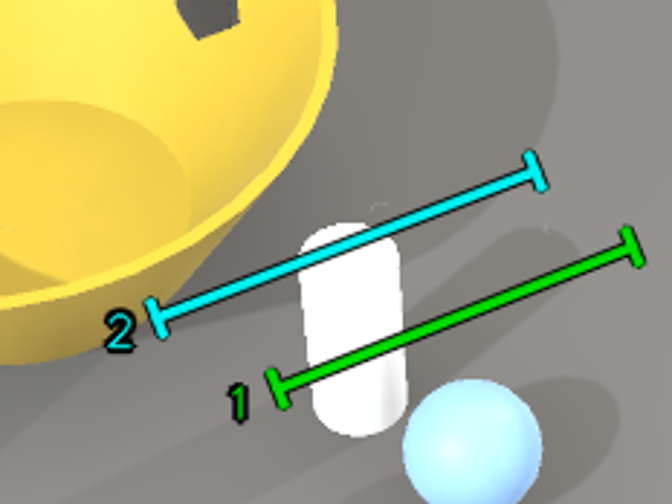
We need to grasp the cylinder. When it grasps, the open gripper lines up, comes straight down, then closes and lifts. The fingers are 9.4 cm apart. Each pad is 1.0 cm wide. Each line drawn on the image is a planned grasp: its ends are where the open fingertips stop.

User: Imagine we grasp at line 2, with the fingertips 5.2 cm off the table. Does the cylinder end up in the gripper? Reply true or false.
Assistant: false
